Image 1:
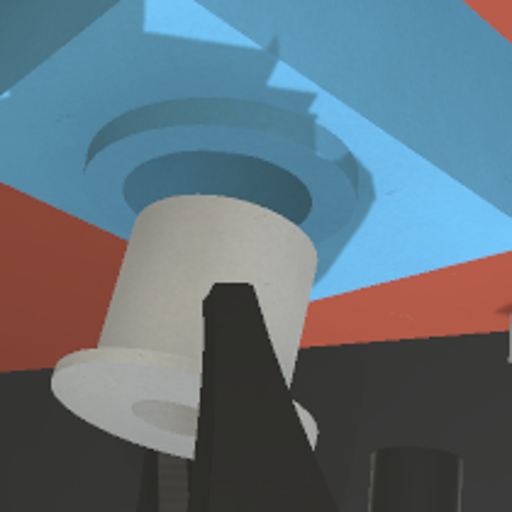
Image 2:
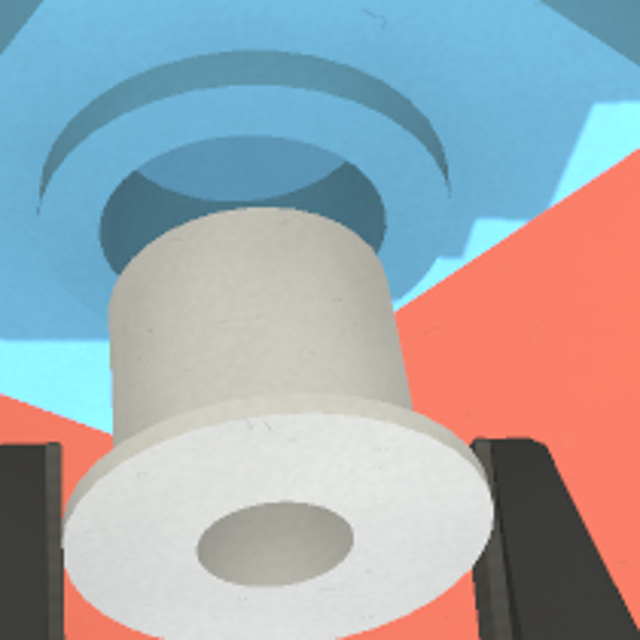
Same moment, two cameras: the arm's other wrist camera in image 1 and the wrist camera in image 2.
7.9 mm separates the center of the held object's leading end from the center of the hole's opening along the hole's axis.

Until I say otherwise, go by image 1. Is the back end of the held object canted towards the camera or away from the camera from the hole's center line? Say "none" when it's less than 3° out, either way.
towards
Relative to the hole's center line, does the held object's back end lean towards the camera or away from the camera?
towards
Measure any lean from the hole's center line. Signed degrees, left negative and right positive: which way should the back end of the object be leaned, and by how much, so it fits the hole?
+7°
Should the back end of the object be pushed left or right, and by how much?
Right, 7°
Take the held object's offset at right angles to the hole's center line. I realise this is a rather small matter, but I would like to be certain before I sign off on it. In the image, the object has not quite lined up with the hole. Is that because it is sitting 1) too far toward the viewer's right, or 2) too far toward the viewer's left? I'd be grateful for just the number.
1
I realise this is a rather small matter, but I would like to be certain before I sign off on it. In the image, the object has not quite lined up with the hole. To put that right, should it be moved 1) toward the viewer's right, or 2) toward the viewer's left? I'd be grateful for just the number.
2
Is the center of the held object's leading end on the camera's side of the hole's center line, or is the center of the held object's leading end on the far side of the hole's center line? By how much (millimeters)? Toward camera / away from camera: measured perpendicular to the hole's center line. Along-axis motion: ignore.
0 mm
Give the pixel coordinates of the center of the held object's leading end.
[223, 248]
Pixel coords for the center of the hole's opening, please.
[215, 200]
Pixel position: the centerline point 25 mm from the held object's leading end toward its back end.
[183, 401]
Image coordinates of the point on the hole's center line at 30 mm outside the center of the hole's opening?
[190, 388]
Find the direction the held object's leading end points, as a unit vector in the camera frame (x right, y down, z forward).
[0.28, -0.91, 0.30]
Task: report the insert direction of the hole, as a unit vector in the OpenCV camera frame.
[0.16, -0.96, 0.25]
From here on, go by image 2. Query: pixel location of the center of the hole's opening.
[241, 235]
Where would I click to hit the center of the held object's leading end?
[247, 311]
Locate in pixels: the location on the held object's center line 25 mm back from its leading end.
[271, 519]
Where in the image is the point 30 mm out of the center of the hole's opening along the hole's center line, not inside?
[244, 497]
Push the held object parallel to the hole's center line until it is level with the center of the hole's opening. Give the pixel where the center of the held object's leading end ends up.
[246, 248]
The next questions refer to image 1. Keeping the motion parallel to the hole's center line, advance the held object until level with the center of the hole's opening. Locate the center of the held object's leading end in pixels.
[229, 200]
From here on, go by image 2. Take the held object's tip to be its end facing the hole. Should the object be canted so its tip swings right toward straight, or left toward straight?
Right
